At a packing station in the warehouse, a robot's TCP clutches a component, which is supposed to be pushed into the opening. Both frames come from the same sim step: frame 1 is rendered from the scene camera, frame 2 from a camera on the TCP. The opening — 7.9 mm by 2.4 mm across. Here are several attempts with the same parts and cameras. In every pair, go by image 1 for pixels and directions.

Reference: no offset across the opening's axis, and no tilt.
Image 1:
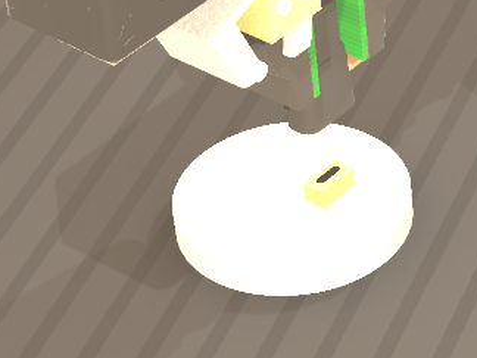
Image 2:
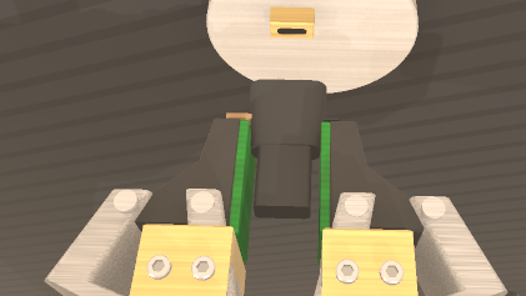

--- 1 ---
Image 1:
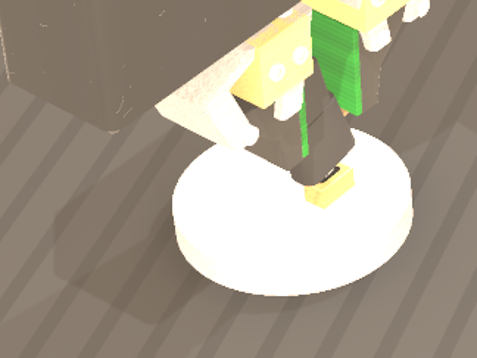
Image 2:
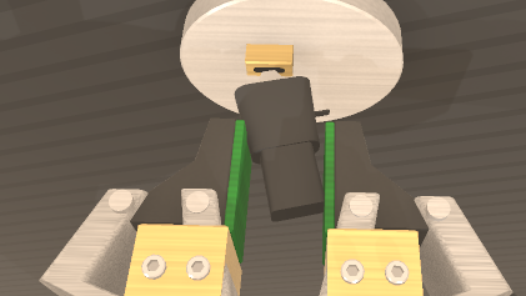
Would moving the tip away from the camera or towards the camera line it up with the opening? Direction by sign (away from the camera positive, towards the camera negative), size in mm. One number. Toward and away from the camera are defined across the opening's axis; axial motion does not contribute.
-0.1
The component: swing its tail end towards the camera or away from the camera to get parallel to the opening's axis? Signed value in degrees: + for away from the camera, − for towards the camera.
10
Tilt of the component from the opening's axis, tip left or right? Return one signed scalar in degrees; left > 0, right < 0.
-9
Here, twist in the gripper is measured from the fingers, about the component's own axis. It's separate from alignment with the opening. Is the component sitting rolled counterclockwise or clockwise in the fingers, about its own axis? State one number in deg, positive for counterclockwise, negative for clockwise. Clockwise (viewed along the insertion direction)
-2
